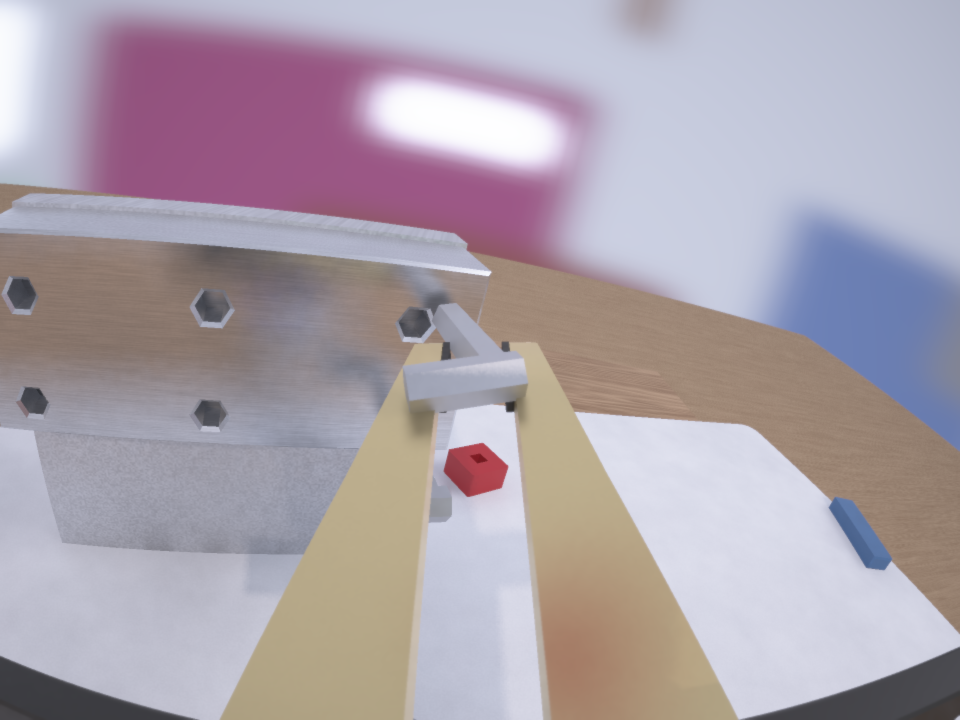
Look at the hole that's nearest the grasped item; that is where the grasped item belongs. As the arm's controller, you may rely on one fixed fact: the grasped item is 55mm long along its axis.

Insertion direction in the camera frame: [-0.33, -0.45, 0.83]
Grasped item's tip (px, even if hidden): [448, 318]
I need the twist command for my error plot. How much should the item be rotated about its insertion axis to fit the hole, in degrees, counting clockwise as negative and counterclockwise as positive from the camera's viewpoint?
-15°
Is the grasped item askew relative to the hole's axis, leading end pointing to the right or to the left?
Right
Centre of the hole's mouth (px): [416, 325]
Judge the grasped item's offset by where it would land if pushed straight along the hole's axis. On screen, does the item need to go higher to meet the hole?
No
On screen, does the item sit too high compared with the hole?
Yes
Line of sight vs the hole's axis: 27 degrees
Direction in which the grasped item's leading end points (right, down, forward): [-0.24, -0.30, 0.92]
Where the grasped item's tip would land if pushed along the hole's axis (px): [443, 311]
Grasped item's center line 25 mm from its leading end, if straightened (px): [477, 357]
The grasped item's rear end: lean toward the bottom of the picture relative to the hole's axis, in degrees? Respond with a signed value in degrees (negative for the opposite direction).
-10
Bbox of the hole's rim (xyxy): [400, 310, 432, 339]
